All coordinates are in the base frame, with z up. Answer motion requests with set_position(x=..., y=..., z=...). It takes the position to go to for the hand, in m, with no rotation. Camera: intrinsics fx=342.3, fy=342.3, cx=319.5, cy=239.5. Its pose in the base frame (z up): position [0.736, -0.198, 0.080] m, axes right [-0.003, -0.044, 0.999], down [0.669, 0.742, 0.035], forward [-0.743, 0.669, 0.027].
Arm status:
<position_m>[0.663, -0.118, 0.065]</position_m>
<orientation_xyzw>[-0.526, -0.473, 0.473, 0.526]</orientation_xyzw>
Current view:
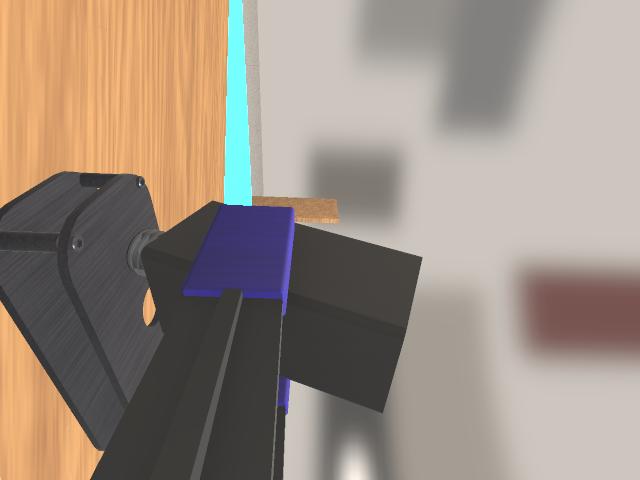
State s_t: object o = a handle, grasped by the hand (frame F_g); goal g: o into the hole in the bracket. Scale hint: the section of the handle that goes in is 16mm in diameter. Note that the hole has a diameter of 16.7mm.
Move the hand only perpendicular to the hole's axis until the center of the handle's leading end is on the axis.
set_position(x=0.664, y=-0.090, z=0.065)

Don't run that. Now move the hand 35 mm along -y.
set_position(x=0.663, y=-0.153, z=0.065)
